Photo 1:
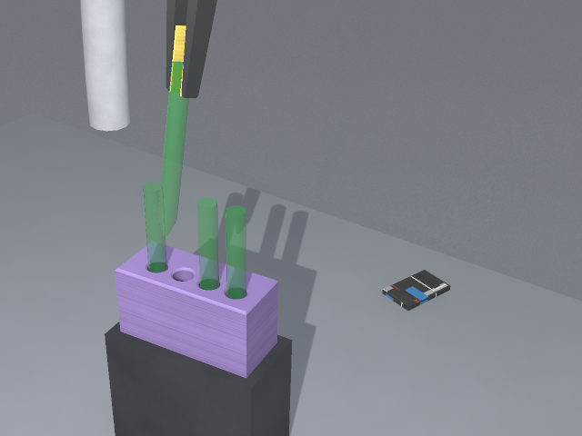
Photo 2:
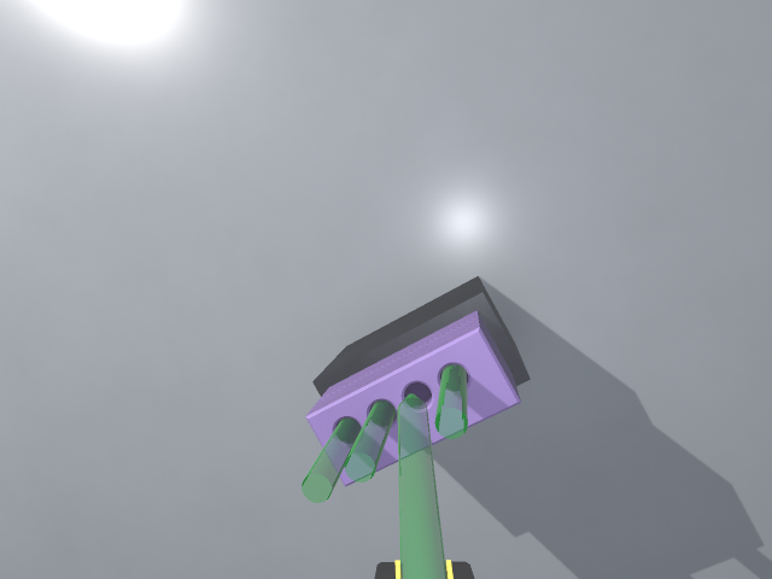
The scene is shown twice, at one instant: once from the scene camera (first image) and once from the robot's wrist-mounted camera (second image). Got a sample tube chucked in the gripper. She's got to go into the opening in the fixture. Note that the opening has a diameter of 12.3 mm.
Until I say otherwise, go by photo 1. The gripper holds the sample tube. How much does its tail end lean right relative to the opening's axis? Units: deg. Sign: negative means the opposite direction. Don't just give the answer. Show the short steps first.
Tip at (165, 235)
50 mm back along its center line: (174, 149)
If it were straight, that would be at (161, 155)
The difference has a component of 13.1 px right
At about 1.87 px/mm, that's 13.1 / 1.87 = 7.0 mm
Its tail end leans asin(7.0 / 50) = 8° that way, so its tip points left
Answer: 8

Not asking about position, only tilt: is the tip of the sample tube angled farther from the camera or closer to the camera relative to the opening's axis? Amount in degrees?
12° closer

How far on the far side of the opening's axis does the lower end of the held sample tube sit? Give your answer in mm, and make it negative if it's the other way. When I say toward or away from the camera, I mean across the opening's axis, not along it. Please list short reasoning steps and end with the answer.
Photo 1: tip at (165, 235), opening at (183, 274)
Photo 2: tip at (411, 396), opening at (417, 396)
Let g be the gap along the axis, d the offset away from photo 1's camera, and s the offset to the right in photo 1
s ≈ -8.9 mm
In photo 1 it looks 22.6 mm out along the axis: 0.83 g + 0.56 d + 0.01 s = 22.6
In photo 2 it looks -2.3 mm across the axis (right is positive): 0.98 d - 0.2 s = -2.3
Solving: g = 30.1 mm, d = -4.2 mm
Answer: -4.2

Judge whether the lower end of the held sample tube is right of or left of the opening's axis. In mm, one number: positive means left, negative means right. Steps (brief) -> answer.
Tip at (165, 235), opening at (183, 274)
Gap along the axis ≈ 30.0 mm
Pushed straight in, it lands at (168, 279)
Its miss has a component of 15.4 px left
Scale that way ≈ 1.73 px/mm
Offset = 15.4 / 1.73 = 8.9 mm
Answer: 8.9
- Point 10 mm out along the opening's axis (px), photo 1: (182, 260)
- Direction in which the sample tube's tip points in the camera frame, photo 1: [-0.13, 0.95, 0.29]
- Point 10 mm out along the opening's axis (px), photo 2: (415, 404)
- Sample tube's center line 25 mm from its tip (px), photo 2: (414, 434)
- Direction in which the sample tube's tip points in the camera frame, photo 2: [0.01, -0.33, 0.94]
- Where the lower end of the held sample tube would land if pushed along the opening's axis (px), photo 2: (418, 375)

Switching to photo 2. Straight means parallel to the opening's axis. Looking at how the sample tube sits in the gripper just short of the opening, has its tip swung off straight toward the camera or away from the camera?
Its tip has swung 10° toward the camera.
